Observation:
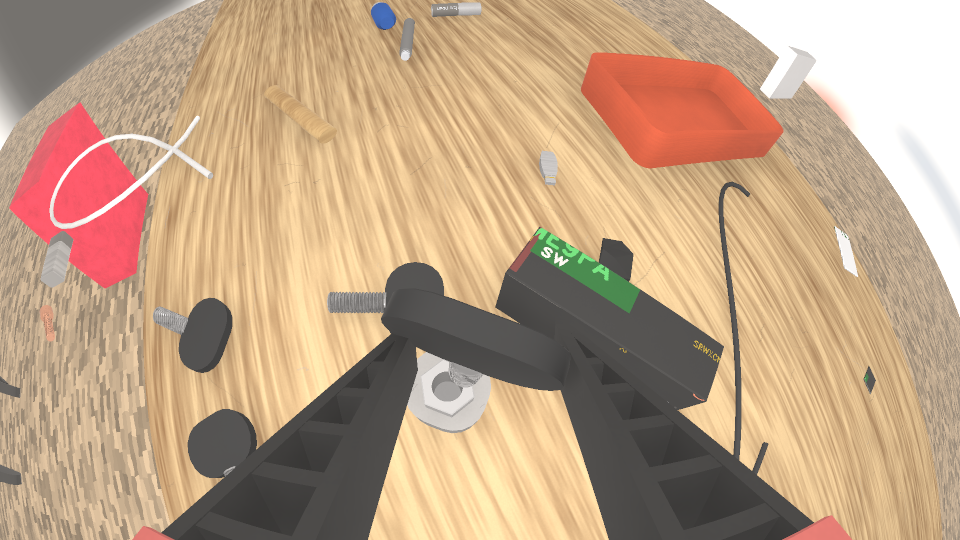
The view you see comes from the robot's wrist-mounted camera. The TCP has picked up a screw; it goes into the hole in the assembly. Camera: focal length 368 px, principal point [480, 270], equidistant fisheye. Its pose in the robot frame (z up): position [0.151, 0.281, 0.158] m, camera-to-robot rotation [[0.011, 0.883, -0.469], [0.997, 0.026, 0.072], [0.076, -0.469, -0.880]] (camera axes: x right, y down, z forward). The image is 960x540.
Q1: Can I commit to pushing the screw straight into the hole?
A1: No. Tilt the screw's top 4° up in the image, pivoting on its tip. Shift the screw 5.5 mm left and 1.8 mm down in the image. Then slide it straight in.
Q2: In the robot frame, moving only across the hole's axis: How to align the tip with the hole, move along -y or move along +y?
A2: -y
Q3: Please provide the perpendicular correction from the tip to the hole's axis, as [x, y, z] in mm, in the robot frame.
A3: [1.8, -5.5, 0.0]
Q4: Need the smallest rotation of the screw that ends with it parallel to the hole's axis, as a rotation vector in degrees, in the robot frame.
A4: [1, -4, 0]
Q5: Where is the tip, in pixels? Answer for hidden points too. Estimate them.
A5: [465, 371]
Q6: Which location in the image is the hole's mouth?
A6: [447, 386]
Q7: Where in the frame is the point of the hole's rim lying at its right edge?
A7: [462, 386]
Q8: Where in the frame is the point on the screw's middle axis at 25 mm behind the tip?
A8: [470, 357]
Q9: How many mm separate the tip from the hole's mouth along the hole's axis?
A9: Unclear when looking along the axis: about 6 to 20 mm. A look from the side would settle it.
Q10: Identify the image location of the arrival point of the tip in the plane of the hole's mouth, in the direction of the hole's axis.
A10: [463, 381]
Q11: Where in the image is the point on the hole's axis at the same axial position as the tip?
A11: [446, 376]
